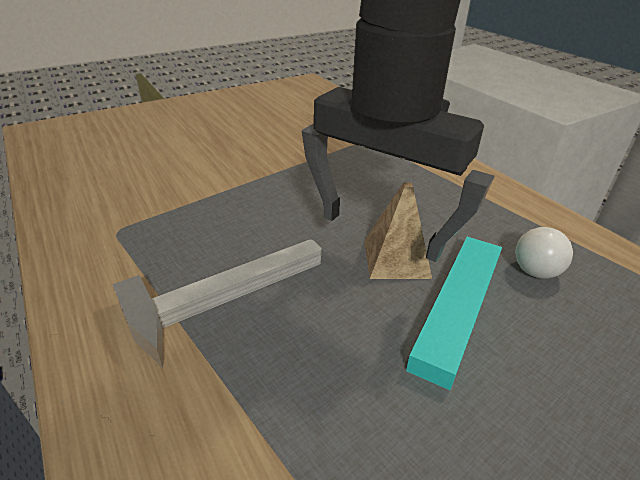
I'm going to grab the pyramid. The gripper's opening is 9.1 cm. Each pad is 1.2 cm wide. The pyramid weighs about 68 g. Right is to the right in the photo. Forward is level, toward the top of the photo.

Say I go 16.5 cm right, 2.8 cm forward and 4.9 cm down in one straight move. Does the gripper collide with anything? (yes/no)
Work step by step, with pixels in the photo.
Path of the gripper's tip: (379, 235) to (538, 260)
Height above the table: 5.1 cm to 0.2 cm
After 4.5 cm, a finger hits the pyramid at (382, 222).
Answer: yes
